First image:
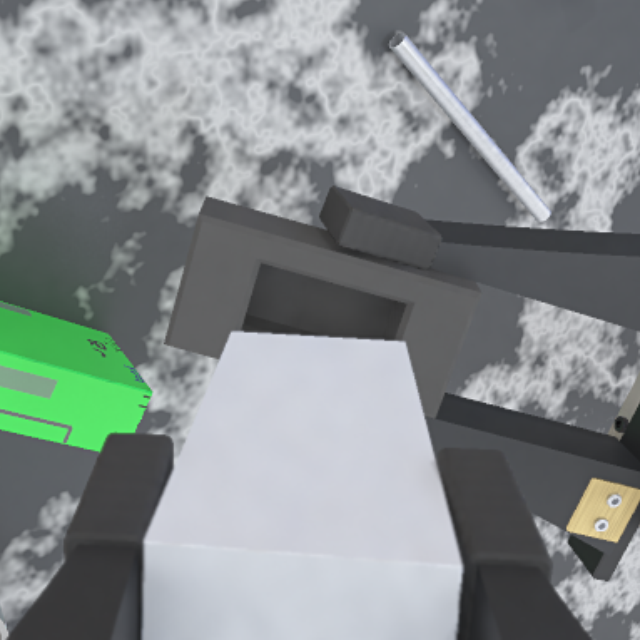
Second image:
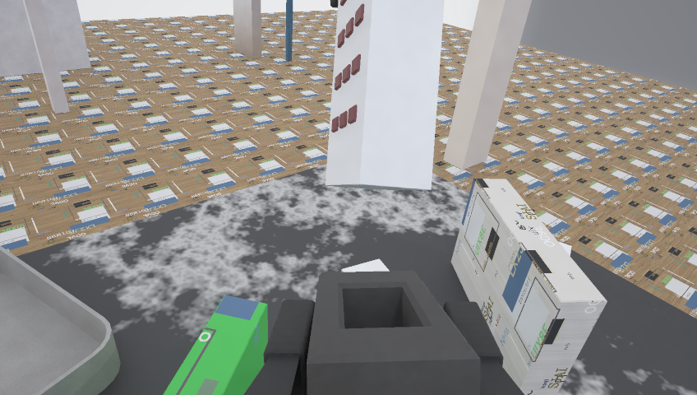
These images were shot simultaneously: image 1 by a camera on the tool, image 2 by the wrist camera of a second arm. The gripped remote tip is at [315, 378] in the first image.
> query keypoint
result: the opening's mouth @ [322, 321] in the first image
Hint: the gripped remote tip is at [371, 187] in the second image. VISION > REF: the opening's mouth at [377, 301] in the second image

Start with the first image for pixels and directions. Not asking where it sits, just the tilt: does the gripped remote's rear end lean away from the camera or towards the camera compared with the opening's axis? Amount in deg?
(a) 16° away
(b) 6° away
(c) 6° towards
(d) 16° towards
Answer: c
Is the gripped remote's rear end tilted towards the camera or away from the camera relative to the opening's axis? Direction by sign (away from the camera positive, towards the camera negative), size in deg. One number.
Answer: -6
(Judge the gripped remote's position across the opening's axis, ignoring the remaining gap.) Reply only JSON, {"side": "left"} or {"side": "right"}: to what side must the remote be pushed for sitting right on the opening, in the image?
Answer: {"side": "right"}
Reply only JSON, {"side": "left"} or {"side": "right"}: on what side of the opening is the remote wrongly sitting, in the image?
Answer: {"side": "left"}
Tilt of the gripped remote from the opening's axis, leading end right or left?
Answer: Right
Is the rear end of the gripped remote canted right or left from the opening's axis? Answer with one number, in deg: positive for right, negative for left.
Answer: -2
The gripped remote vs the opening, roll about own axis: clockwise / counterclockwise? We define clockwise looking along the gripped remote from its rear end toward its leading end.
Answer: Counterclockwise
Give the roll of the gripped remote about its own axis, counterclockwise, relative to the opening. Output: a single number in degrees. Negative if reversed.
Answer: +14
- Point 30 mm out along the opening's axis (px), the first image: [327, 375]
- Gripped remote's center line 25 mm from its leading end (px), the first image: [312, 425]
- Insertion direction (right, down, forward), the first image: [0.04, -0.28, 0.96]
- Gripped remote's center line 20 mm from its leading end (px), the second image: [377, 112]
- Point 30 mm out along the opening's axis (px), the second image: [376, 188]
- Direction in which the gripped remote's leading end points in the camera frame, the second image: [-0.07, 1.00, 0.00]
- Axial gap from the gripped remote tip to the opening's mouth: 30.2 mm
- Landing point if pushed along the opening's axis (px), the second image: [373, 299]
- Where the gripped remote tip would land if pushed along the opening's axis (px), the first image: [312, 322]
